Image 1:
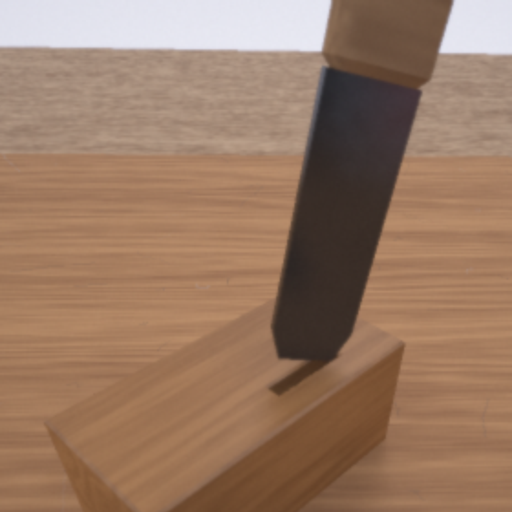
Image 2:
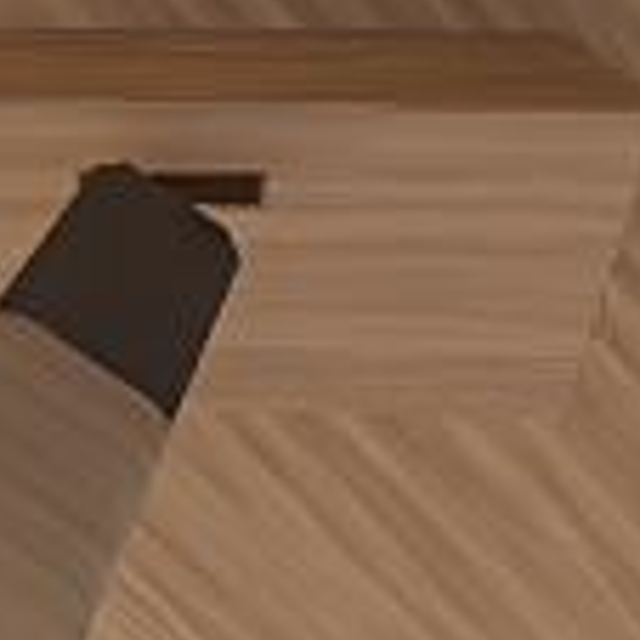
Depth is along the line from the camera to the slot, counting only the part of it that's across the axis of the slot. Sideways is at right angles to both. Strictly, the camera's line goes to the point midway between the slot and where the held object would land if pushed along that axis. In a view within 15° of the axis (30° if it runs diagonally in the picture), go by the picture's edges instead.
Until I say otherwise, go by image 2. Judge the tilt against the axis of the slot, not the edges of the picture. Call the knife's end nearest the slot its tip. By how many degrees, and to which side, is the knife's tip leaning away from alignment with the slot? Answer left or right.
14.5 degrees, right
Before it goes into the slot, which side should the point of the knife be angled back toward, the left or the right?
It should be angled back toward the left.
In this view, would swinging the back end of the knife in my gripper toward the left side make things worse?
Yes
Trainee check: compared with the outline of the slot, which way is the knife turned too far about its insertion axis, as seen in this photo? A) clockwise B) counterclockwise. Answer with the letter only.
A
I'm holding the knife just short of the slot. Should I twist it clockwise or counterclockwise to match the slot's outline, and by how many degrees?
Counterclockwise, 28.1 degrees.
